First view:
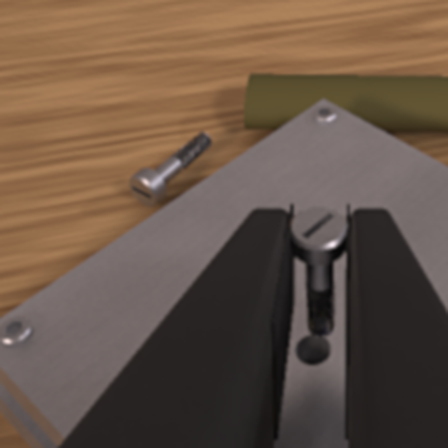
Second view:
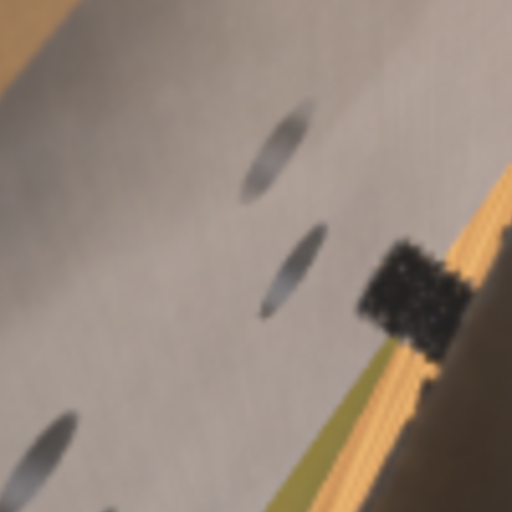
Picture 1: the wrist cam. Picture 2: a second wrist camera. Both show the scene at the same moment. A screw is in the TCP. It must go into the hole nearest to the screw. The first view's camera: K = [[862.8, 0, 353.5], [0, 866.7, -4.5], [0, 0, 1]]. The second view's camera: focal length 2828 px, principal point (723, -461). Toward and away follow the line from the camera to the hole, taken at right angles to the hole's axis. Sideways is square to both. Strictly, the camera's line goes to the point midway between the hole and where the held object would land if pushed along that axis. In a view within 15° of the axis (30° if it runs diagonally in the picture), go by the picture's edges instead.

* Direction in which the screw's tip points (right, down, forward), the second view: [-0.84, -0.49, 0.23]
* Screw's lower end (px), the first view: (321, 326)
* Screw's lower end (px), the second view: (379, 273)
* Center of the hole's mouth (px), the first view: (313, 349)
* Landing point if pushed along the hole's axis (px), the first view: (322, 357)
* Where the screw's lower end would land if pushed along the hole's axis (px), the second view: (249, 186)
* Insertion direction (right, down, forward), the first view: [0.00, 0.86, 0.51]
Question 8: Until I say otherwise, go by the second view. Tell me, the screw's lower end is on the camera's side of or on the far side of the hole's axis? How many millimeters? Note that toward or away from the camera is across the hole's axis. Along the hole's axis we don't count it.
0.8 mm to the camera's side
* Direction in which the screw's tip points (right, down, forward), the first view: [0.00, 0.86, 0.51]
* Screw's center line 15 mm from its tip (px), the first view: (319, 265)
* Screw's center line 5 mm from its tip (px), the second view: (458, 326)
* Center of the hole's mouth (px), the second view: (277, 152)
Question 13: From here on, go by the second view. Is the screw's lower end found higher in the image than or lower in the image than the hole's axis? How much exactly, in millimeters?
2.2 mm lower
